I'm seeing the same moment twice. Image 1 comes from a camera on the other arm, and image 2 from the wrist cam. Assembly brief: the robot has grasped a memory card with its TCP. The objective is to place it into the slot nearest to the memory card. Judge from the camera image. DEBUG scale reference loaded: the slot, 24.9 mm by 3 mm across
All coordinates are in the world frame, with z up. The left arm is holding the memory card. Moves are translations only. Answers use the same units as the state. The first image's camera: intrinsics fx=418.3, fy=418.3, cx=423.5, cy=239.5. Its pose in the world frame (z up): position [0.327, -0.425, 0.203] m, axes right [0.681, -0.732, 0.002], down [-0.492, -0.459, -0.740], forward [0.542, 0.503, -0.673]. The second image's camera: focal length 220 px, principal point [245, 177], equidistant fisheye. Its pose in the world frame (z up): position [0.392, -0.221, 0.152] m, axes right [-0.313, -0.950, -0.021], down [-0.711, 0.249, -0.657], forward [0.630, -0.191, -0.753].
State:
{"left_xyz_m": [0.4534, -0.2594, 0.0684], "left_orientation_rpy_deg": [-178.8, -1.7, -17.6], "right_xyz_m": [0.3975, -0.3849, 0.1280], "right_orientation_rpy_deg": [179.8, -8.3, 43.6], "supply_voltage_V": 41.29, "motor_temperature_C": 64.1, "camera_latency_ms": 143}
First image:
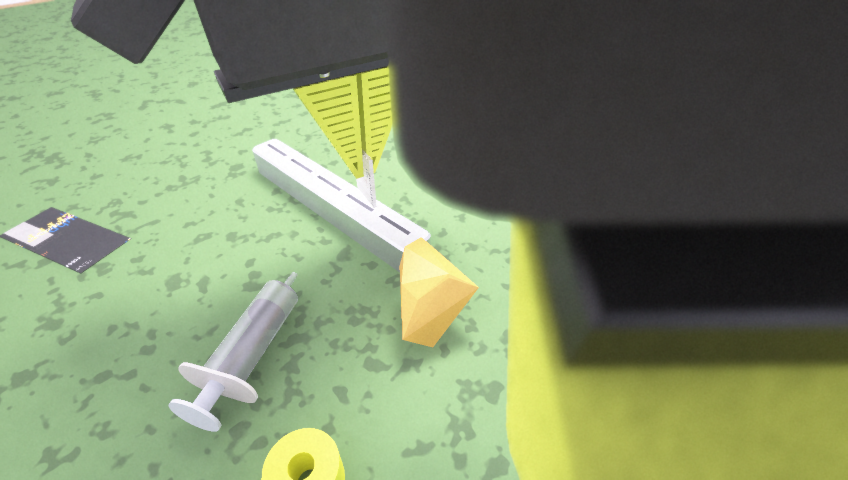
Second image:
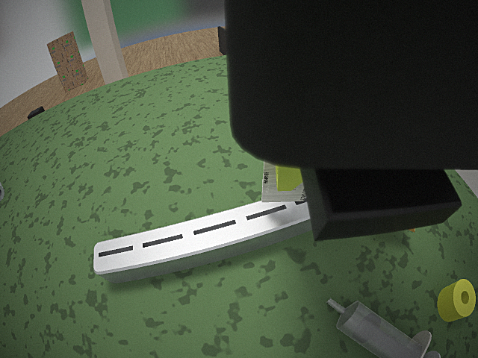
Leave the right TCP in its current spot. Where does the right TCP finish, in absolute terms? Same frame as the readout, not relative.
[0.3975, -0.3849, 0.1280]
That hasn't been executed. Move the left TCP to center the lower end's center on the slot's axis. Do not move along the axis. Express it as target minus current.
[0.0008, 0.0089, 0.0000]
